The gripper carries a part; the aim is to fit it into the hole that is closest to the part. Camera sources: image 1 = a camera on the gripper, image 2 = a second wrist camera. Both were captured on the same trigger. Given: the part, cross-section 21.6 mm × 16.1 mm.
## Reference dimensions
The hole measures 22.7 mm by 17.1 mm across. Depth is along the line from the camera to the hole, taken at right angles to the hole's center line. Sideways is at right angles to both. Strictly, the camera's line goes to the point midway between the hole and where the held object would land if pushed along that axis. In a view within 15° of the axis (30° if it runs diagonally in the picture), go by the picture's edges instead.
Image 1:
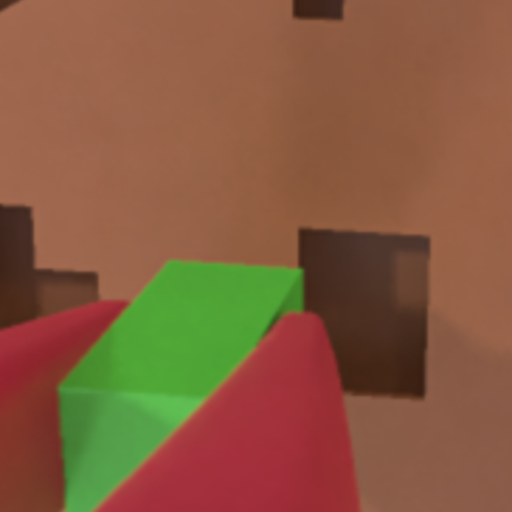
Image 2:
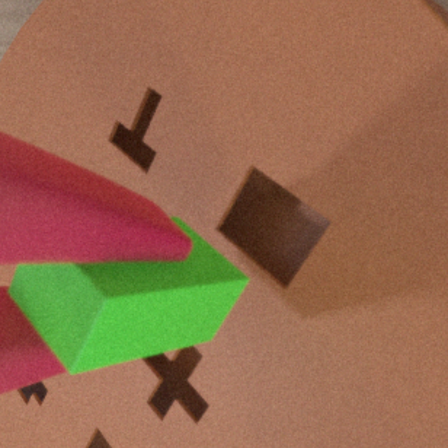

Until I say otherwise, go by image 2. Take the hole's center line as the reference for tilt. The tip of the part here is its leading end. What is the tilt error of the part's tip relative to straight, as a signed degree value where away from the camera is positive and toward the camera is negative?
+2°
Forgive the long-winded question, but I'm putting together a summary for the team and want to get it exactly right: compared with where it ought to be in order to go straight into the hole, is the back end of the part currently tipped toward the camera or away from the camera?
Toward
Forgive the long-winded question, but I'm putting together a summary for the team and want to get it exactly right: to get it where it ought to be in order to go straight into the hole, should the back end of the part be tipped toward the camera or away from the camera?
Away
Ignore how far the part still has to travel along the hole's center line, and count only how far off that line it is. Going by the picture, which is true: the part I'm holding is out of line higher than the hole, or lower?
lower
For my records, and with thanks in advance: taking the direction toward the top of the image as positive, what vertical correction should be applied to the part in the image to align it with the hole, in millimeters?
+10.2 mm
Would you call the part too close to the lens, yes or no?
No
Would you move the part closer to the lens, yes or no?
Yes
